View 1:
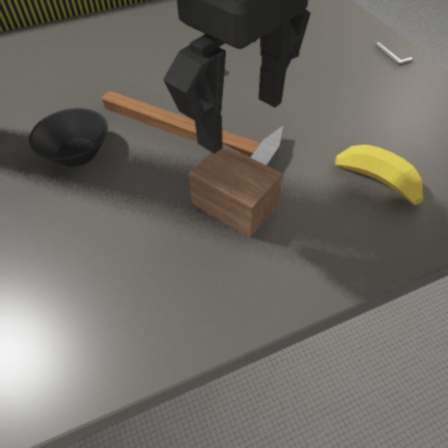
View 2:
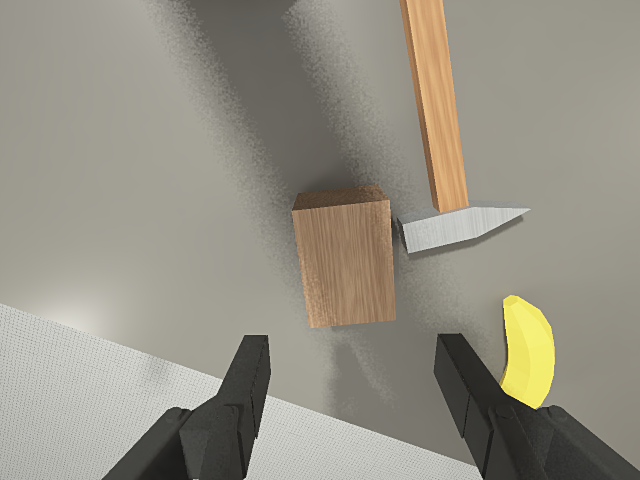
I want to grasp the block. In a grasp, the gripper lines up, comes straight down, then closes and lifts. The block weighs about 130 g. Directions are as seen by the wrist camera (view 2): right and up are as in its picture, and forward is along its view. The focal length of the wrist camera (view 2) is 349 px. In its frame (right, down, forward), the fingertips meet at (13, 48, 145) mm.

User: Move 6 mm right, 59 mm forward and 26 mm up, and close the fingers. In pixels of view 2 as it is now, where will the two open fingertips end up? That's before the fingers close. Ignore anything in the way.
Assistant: (293, 276) and (411, 275)

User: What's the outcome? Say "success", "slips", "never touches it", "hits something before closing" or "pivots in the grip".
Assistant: never touches it

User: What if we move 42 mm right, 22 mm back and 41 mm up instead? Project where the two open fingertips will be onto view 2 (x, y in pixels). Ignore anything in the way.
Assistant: (378, 260) and (575, 258)

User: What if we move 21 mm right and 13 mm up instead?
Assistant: (319, 322) and (485, 321)
